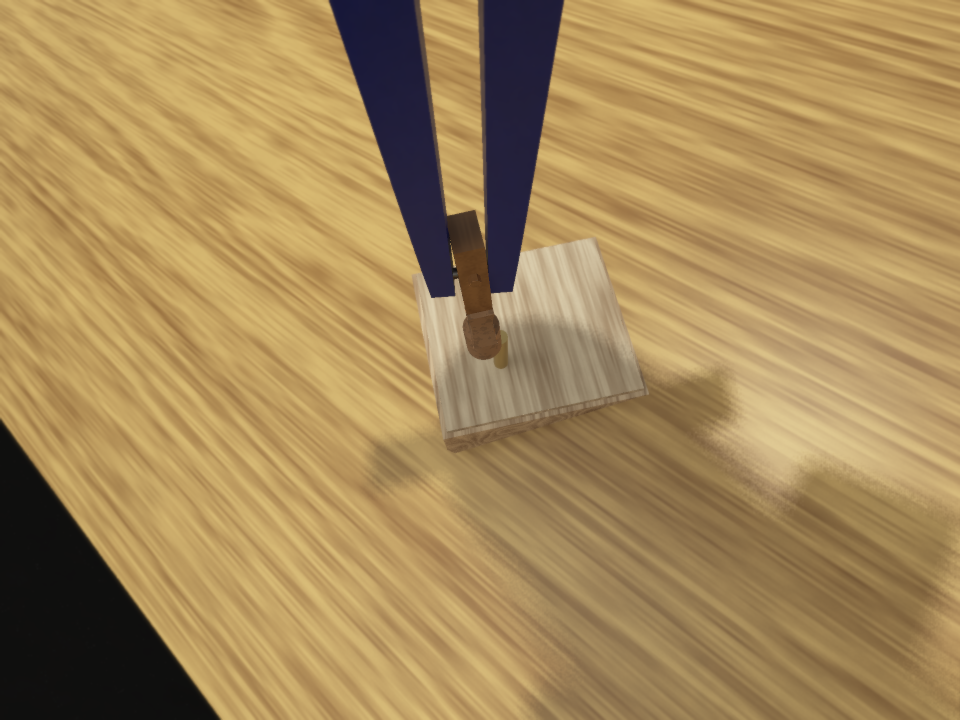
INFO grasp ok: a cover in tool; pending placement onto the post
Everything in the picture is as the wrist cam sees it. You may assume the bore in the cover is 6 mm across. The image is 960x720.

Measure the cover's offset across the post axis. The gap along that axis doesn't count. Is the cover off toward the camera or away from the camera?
toward the camera
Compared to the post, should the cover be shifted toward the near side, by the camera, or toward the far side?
Toward the far side, 5 mm.
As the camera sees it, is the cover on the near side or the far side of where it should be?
the near side
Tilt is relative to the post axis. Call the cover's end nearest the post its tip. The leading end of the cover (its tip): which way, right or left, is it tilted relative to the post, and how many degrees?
Right, 2°
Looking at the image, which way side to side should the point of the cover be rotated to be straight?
Left
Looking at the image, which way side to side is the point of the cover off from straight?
Right
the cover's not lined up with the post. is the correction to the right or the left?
to the right
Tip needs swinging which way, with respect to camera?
Away from the camera.
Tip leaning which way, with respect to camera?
Toward the camera.
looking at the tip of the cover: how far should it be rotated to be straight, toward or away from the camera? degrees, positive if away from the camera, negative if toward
+2°
